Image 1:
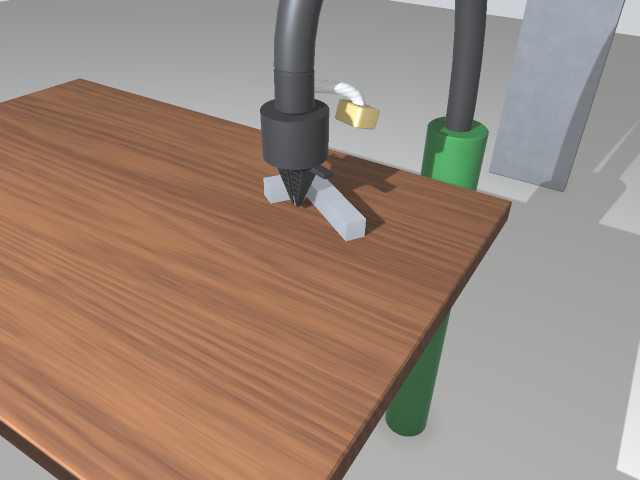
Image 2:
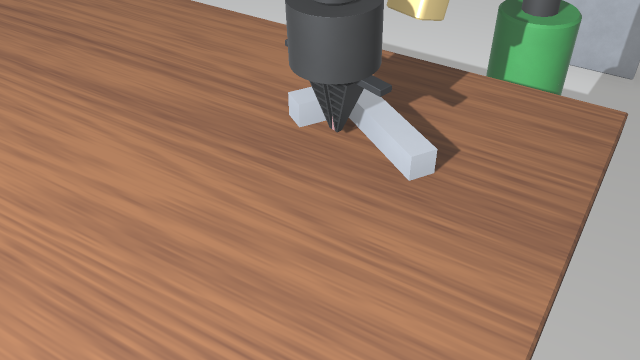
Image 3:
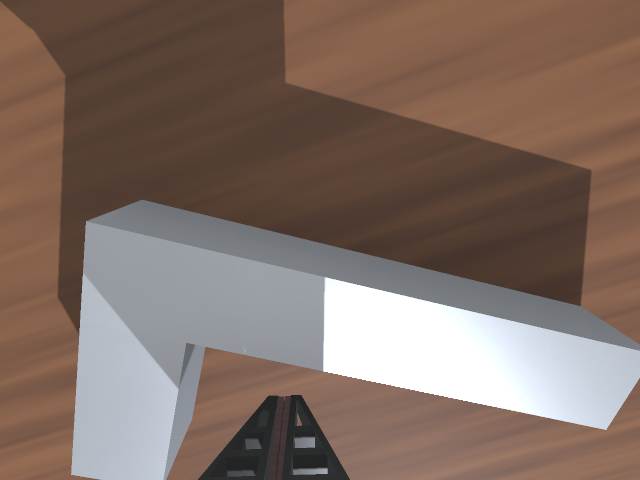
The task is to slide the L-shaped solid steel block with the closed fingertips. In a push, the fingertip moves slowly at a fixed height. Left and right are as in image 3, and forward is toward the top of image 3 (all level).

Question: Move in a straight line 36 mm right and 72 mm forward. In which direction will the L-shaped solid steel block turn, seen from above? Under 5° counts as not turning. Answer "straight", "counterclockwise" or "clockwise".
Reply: counterclockwise

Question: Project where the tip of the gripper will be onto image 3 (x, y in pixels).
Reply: (429, 148)

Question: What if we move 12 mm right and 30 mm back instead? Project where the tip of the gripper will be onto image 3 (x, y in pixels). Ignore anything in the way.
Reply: (325, 477)
